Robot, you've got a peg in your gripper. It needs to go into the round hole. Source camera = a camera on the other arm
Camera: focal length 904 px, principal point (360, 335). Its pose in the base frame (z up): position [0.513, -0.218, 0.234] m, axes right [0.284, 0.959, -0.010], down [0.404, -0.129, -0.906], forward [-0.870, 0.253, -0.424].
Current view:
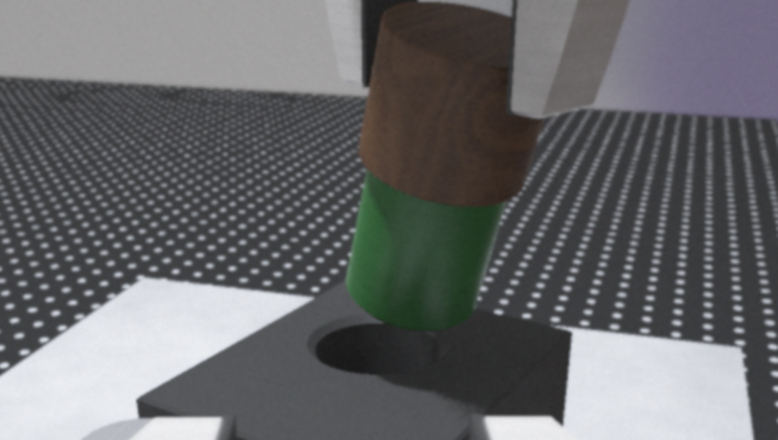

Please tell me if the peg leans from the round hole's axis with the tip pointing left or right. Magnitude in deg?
Left, 10 degrees

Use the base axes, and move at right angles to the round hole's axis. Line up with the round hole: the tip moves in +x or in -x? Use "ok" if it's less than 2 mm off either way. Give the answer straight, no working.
-x
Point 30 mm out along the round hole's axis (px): (377, 231)
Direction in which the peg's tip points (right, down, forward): [-0.16, 0.79, 0.59]
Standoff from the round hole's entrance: 17 mm
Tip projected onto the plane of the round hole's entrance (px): (408, 360)

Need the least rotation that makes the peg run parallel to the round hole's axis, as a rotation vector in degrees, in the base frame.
[6, -14, 0]

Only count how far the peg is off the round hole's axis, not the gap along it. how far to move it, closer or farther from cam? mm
farther, 10 mm

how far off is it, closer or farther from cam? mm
closer, 10 mm
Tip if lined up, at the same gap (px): (377, 281)
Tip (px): (409, 297)

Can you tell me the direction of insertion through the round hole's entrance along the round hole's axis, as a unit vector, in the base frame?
[0.00, 0.00, -1.00]

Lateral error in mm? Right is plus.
8 mm
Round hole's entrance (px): (377, 342)
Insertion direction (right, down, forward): [0.01, 0.91, 0.42]

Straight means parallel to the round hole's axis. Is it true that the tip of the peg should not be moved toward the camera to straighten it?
No

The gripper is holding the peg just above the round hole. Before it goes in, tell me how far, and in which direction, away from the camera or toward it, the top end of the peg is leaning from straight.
11 degrees, toward the camera
